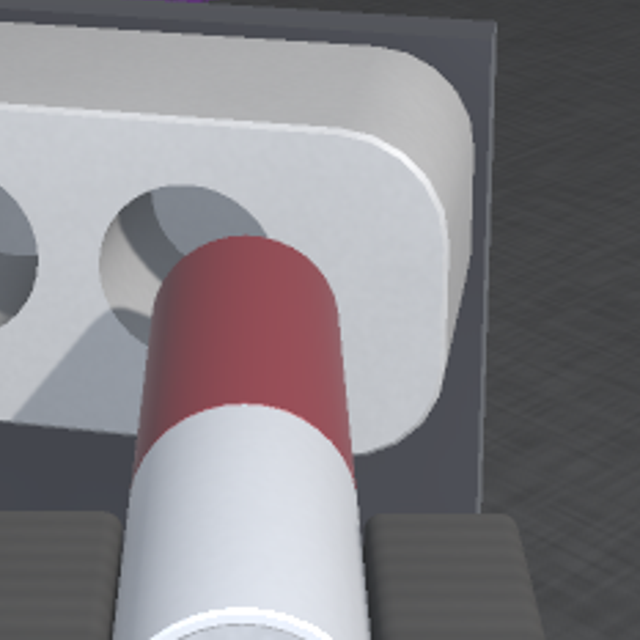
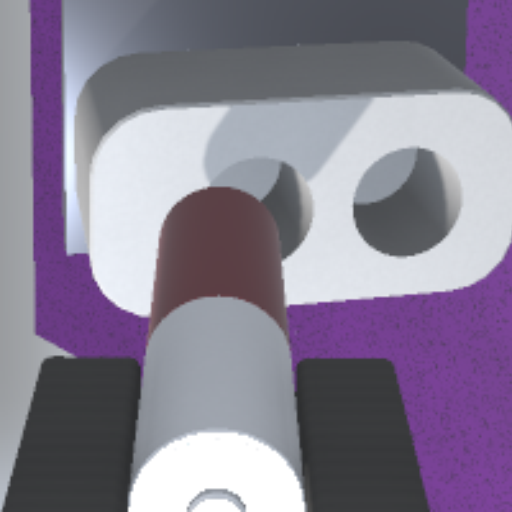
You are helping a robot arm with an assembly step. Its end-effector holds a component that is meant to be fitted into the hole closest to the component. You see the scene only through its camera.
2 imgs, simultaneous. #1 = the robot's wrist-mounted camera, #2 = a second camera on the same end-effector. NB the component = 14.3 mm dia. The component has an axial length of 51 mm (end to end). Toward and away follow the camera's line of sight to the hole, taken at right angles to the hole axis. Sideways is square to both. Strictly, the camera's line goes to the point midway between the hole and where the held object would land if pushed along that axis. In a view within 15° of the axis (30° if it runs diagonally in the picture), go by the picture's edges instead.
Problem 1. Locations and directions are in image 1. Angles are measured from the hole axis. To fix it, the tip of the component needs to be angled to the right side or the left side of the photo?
It needs to be angled to the right side.

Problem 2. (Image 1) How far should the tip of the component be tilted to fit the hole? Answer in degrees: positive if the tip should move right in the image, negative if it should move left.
+10.1°
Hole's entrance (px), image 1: (188, 272)
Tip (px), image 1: (245, 322)
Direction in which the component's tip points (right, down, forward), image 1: [-0.01, -0.17, 0.99]
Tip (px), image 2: (219, 242)
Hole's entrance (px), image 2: (256, 213)
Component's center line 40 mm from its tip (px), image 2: (217, 440)
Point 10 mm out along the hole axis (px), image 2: (275, 248)
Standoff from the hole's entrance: 8 mm
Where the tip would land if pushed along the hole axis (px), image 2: (207, 215)
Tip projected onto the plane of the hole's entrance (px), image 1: (264, 282)
